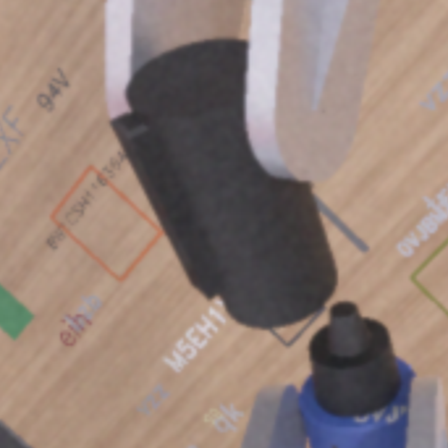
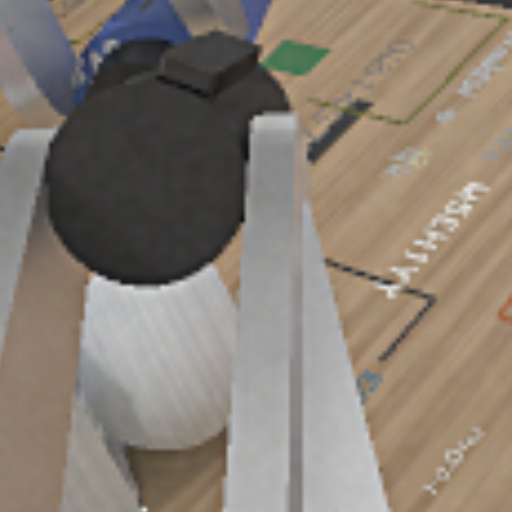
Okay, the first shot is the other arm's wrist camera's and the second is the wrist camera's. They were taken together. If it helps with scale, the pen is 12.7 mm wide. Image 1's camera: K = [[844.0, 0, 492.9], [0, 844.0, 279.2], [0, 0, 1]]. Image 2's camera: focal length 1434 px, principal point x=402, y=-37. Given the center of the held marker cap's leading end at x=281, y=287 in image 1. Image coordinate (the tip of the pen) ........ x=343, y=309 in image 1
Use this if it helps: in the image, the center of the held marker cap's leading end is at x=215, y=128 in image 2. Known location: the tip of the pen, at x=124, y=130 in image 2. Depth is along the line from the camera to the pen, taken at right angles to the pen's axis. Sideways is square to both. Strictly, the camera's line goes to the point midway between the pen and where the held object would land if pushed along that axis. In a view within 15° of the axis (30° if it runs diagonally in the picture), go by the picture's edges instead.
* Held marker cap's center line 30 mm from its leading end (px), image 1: x=209, y=103
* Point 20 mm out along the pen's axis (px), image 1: x=318, y=179
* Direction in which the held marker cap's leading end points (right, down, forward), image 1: [0.09, 0.70, 0.71]
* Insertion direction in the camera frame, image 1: [0.05, 0.81, 0.58]
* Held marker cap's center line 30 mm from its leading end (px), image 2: x=154, y=176
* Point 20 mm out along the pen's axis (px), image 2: x=81, y=198
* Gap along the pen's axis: 2 mm
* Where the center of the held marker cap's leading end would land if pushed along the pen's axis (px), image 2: x=217, y=123
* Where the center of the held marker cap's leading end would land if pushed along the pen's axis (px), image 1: x=283, y=295
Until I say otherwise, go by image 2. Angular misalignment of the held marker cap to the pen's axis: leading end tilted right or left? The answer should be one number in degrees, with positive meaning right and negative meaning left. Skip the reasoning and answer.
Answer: 6
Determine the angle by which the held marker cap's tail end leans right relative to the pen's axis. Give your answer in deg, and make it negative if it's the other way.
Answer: -6
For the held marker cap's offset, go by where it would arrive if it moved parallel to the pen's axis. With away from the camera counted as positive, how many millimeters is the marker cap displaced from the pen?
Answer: -5 mm
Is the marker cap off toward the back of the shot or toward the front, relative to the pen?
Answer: Toward the front
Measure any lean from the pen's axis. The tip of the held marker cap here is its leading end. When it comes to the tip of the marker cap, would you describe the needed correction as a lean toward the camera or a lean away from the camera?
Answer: Toward
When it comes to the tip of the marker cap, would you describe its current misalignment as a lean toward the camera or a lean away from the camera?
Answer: Away
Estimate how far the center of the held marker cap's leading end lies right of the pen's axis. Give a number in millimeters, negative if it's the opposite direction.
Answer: 8
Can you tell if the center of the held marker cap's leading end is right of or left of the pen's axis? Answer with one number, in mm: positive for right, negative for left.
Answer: 8
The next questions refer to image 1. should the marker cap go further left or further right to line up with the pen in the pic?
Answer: further right
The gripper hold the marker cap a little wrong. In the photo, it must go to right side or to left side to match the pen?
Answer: Right side
